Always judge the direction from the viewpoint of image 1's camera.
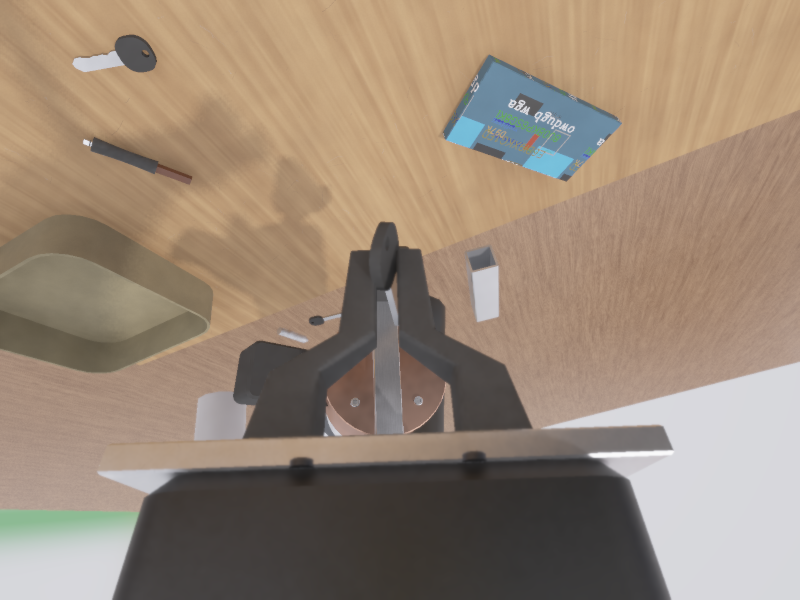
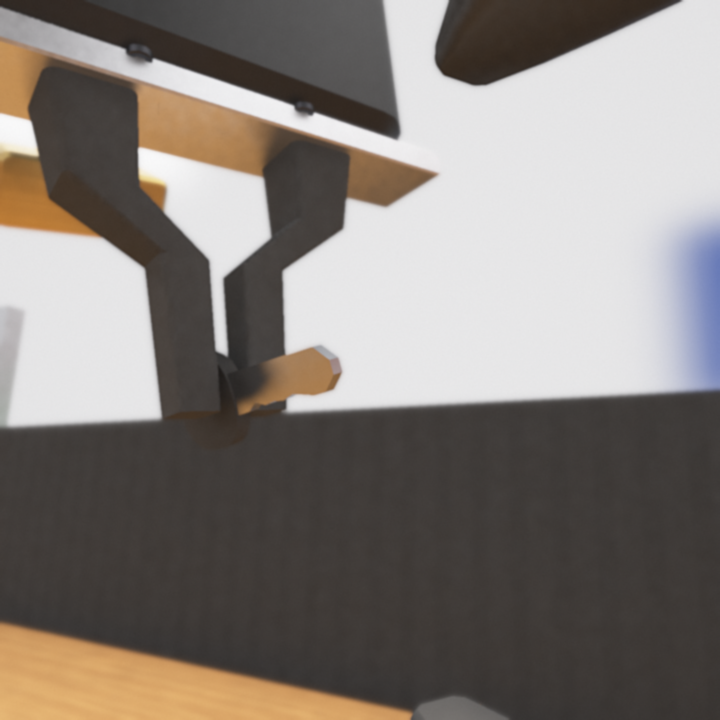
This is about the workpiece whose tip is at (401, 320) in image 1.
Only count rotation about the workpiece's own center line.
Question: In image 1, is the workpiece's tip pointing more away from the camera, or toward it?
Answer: away

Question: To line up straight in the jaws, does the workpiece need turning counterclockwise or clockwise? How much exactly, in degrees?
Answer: counterclockwise, 15°
